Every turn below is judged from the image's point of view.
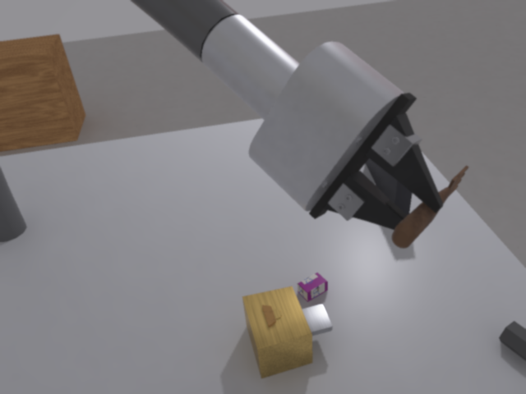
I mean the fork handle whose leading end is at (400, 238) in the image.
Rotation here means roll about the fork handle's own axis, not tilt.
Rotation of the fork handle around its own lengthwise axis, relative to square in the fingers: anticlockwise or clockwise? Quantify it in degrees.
anticlockwise, 14 degrees
